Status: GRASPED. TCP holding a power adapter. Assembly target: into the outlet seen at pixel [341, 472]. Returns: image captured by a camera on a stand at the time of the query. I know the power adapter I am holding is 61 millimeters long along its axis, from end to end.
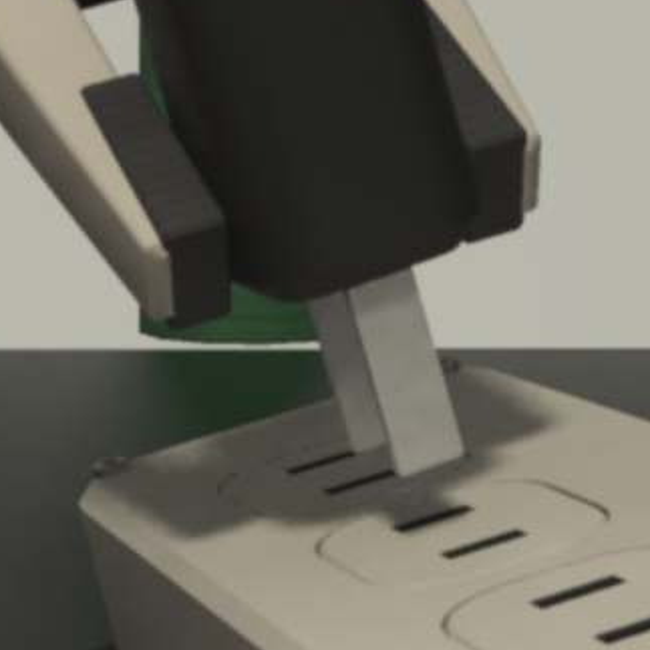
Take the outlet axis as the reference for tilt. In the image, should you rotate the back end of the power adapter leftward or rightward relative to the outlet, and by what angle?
Rightward, 2°
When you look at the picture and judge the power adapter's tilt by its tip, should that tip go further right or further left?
The tip should go further left.
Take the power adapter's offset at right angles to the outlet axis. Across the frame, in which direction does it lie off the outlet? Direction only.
right
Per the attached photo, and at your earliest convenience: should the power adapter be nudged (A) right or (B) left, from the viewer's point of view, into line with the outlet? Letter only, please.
B
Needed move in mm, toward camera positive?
-27 mm
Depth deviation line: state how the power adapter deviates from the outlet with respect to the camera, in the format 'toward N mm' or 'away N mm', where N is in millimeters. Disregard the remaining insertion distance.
toward 27 mm
